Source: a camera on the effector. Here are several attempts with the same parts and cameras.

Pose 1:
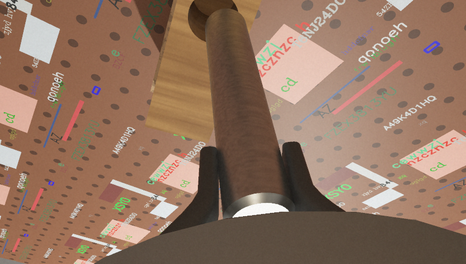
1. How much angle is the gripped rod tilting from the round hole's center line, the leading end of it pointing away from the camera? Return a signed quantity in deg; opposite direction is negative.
-10
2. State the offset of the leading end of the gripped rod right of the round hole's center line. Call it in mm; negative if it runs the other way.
4.9
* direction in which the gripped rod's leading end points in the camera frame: [-0.10, -0.68, 0.73]

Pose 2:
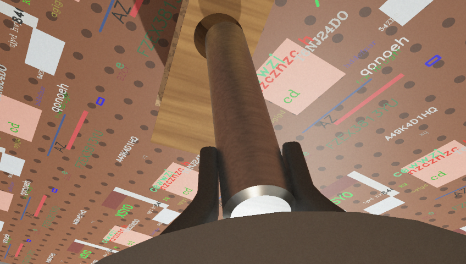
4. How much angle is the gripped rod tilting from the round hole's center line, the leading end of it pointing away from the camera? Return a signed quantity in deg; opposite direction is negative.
-5
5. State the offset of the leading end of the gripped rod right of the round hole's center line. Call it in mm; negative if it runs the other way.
2.5
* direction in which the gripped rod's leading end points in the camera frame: [-0.10, -0.62, 0.78]

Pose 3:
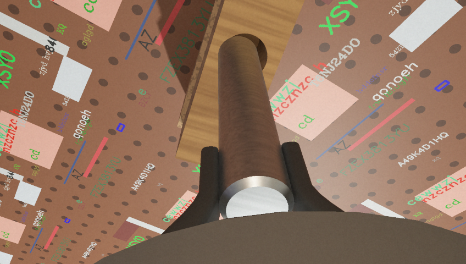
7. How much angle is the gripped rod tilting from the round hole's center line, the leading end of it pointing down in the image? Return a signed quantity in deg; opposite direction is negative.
-7
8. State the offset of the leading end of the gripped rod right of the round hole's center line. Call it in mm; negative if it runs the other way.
-3.4
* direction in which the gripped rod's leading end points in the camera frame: [-0.04, -0.54, 0.84]

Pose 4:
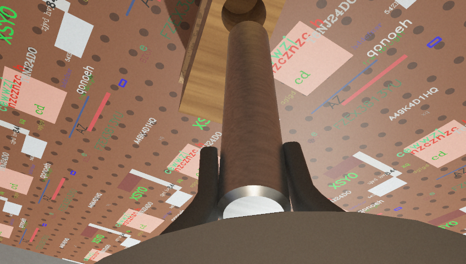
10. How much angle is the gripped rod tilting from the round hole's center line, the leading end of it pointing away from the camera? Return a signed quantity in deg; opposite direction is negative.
-5
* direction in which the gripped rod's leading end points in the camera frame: [0.02, -0.62, 0.78]

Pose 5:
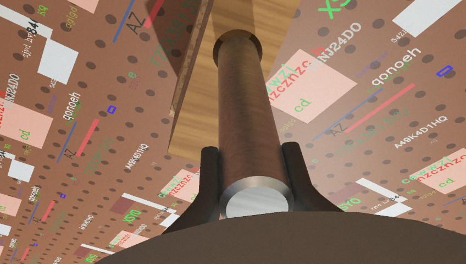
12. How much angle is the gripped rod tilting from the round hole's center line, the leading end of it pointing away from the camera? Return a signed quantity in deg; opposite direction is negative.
0
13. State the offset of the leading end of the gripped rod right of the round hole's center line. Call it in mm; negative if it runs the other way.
0.0
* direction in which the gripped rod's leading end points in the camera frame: [-0.04, -0.54, 0.84]
